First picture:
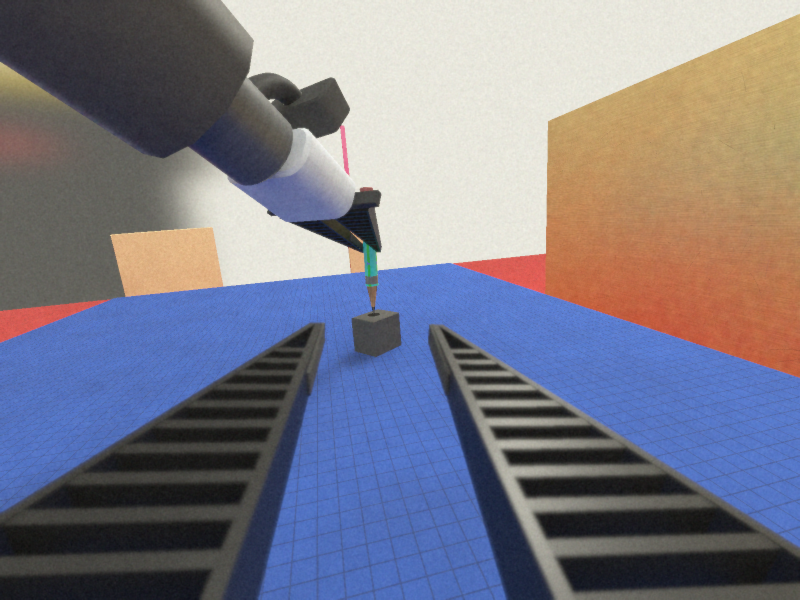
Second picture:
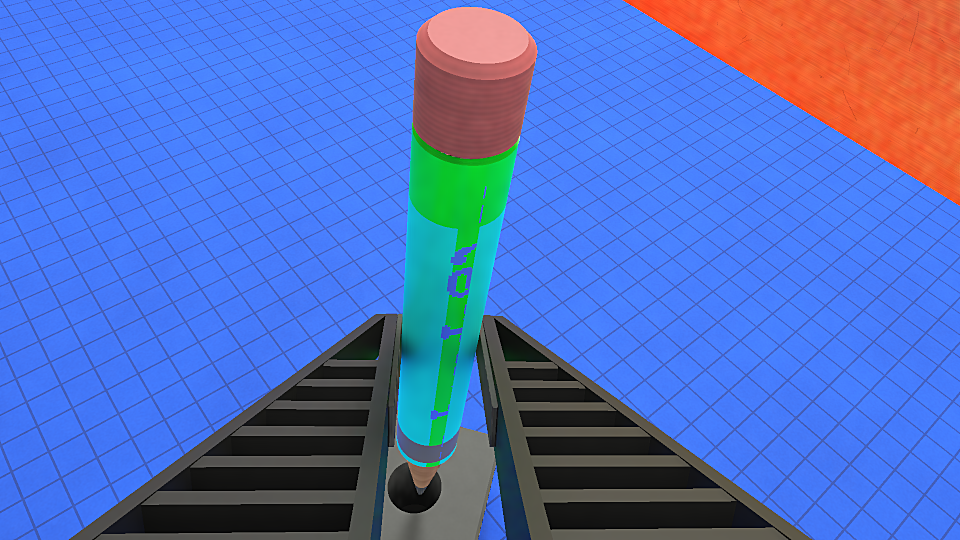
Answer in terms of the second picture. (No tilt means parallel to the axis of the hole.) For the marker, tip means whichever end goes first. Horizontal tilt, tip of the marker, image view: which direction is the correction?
Right
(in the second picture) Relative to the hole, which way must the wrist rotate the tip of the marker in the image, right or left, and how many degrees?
Right, 2 degrees
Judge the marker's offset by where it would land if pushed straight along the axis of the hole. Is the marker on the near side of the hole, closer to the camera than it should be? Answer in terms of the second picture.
Yes
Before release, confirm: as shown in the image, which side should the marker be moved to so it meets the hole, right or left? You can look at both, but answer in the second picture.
Left
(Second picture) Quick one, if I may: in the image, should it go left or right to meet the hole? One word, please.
left
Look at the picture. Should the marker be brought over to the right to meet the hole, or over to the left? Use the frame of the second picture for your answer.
left
